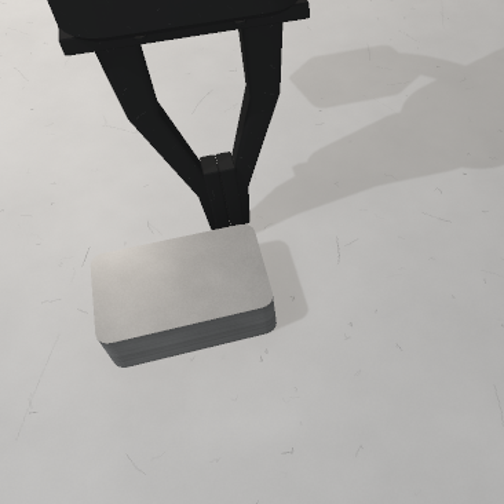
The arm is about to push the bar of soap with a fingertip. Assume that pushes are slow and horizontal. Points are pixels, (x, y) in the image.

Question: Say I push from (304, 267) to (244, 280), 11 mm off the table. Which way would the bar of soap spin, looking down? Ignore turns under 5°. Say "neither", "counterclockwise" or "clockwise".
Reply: neither
